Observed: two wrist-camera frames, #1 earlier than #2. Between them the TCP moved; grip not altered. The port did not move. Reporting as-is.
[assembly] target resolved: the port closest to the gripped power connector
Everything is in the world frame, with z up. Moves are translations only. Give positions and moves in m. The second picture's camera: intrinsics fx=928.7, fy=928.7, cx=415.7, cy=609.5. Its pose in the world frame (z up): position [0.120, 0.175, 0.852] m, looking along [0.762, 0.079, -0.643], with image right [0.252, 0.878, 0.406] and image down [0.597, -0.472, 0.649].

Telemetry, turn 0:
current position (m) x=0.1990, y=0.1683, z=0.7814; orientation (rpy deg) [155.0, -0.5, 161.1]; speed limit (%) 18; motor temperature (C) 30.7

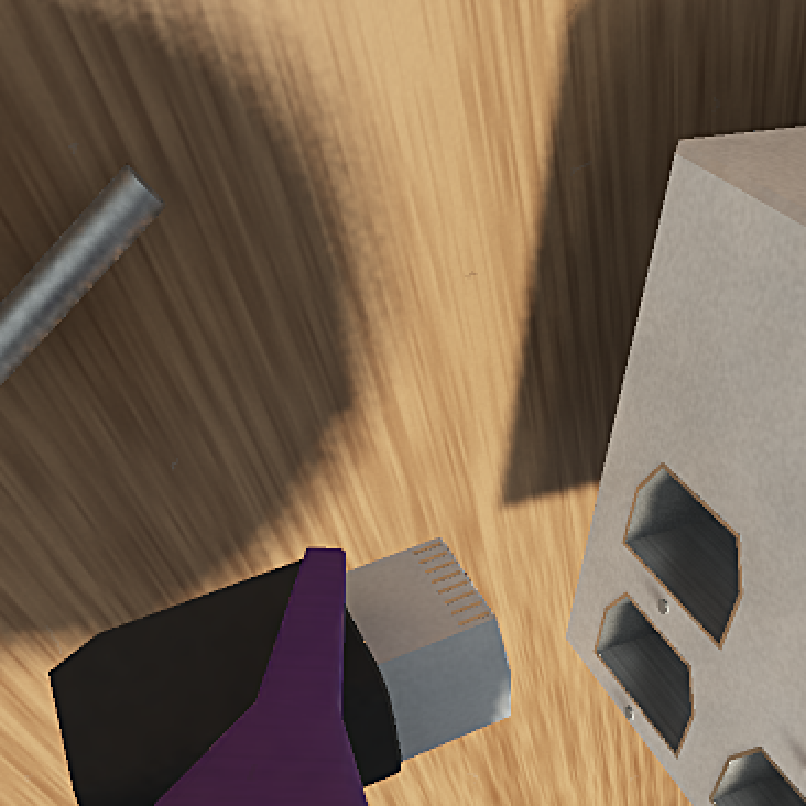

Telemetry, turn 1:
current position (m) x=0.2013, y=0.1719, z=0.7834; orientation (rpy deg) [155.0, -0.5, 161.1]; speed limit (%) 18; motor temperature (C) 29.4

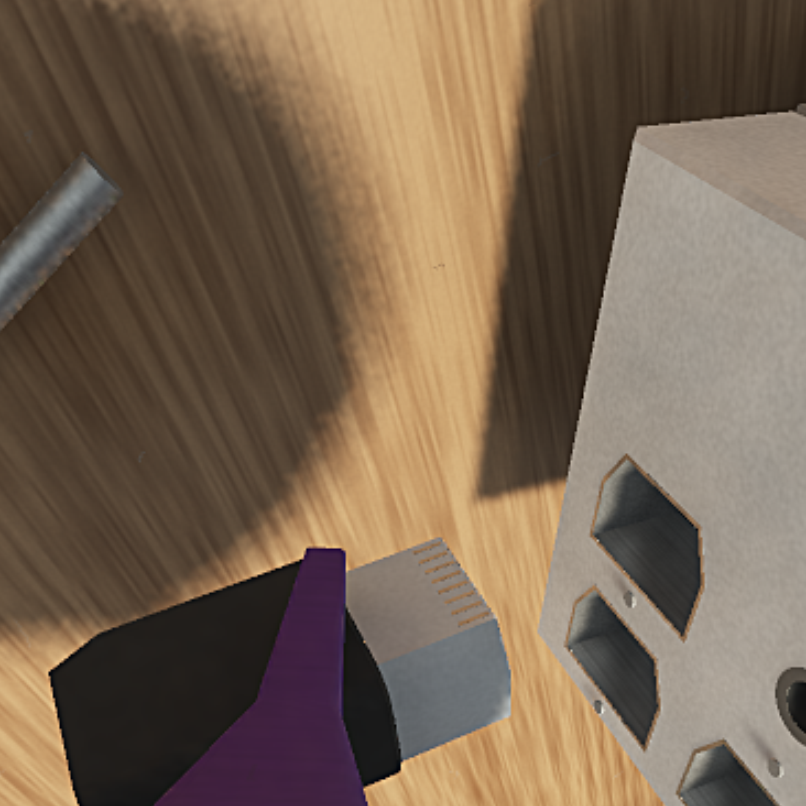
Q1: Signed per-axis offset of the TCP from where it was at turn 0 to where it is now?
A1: x=0.0023, y=0.0036, z=0.0020
